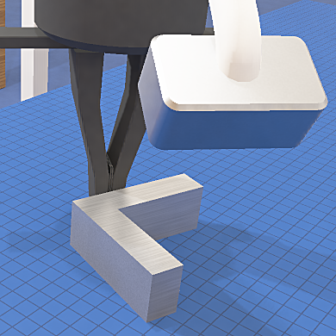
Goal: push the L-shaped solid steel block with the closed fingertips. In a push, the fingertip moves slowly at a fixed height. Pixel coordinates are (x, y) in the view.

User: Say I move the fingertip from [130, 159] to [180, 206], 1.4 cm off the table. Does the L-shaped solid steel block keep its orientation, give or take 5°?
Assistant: No.
